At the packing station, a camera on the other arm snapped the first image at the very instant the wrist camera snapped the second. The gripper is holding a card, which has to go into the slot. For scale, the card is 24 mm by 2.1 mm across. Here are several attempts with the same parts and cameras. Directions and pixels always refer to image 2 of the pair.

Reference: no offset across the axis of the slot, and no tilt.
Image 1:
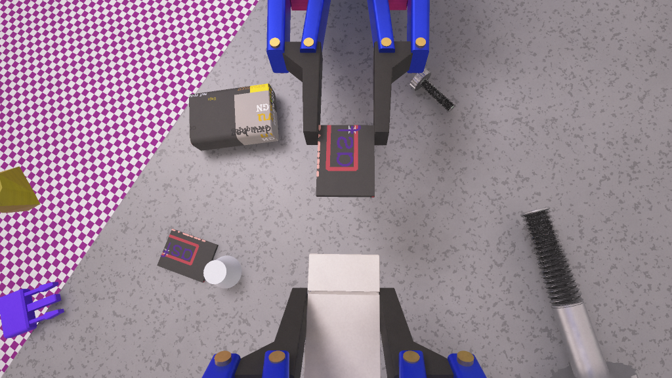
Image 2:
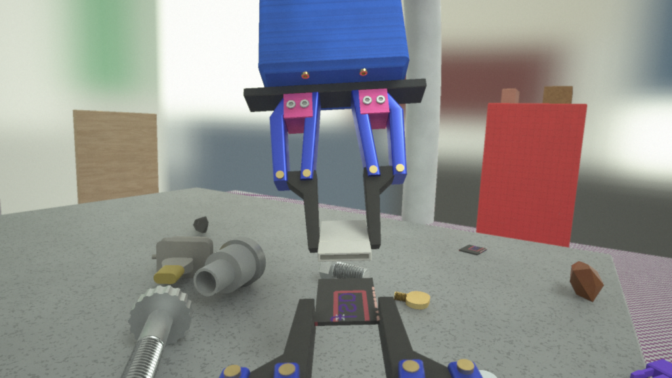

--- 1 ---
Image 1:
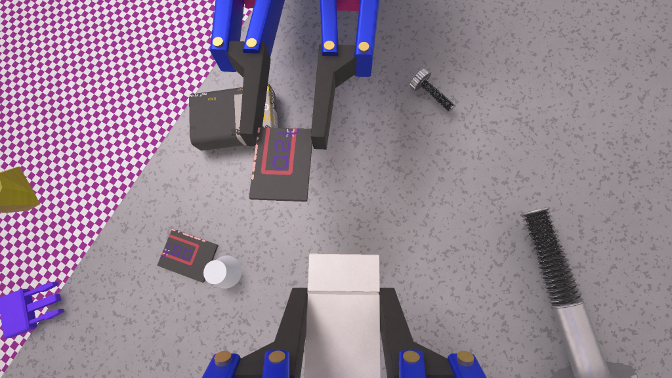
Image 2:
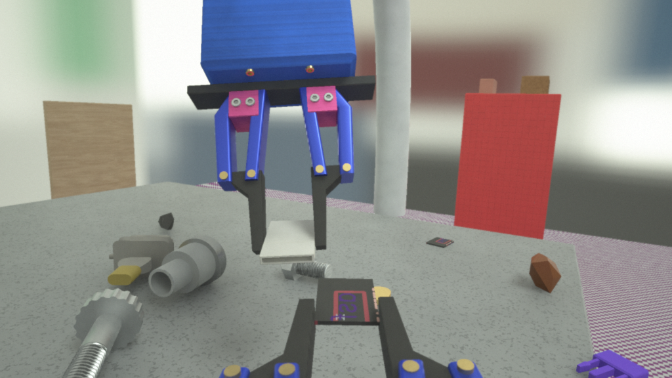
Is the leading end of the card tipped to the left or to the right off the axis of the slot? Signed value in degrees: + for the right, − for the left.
2
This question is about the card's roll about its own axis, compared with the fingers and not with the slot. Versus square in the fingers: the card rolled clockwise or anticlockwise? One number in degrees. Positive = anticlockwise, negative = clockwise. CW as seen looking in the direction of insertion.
-3
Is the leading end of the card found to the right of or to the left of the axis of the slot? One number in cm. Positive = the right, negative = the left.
2.8
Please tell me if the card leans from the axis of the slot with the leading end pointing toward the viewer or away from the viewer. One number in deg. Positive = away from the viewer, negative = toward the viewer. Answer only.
1
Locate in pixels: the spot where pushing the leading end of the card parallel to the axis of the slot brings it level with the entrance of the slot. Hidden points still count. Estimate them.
(342, 257)
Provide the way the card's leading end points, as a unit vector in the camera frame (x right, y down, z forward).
[-0.01, -0.26, 0.97]

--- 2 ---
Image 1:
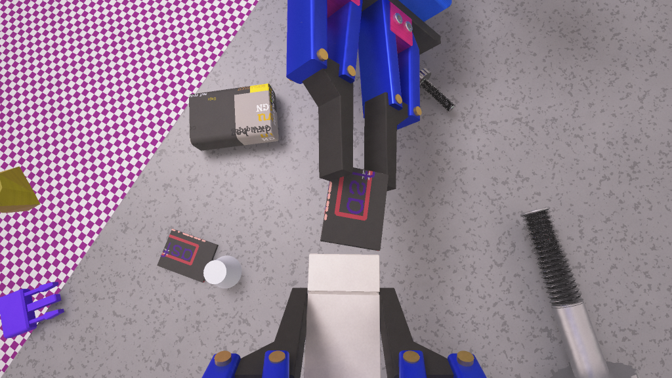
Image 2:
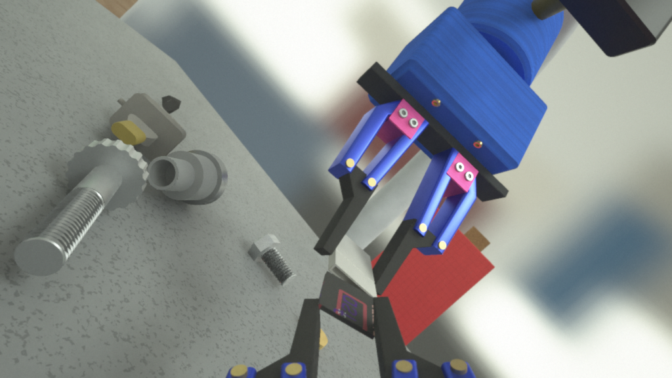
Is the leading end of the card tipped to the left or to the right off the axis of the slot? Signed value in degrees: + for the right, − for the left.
3
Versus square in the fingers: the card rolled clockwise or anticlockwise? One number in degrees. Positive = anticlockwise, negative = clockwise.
-32
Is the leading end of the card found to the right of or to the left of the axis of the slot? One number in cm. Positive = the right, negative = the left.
-0.2
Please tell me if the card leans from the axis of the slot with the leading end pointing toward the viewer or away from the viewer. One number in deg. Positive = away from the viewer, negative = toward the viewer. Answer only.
6
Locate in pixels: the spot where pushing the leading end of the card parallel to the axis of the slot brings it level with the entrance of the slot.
(349, 282)
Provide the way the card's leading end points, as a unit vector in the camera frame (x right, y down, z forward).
[0.06, -0.16, 0.99]
